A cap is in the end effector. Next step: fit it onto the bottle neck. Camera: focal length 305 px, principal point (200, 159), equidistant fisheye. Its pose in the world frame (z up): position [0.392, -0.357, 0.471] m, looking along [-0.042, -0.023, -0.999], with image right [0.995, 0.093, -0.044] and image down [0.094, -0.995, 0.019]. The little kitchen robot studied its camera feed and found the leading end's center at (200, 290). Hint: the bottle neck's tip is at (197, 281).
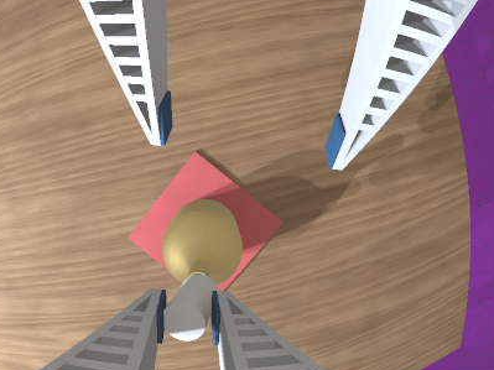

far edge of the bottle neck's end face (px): (196, 291)
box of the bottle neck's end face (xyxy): [186, 271, 208, 291]
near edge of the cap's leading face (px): (202, 274)
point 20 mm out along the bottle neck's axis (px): (195, 301)
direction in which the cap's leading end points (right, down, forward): [0.21, -0.01, 0.98]
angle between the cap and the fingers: 13°
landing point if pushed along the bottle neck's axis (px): (201, 277)

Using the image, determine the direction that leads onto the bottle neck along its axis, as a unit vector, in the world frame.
[0.00, 0.00, -1.00]

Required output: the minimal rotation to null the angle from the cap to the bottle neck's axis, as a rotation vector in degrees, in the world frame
[0, 9, 0]

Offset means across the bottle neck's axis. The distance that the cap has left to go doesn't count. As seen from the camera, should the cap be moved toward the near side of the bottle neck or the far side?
far

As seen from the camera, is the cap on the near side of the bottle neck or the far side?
near

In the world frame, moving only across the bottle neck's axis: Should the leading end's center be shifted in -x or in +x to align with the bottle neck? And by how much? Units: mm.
-x, 1 mm

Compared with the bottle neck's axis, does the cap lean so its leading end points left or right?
right

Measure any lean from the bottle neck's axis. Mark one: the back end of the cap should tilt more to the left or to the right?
right

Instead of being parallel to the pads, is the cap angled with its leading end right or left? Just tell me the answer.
right
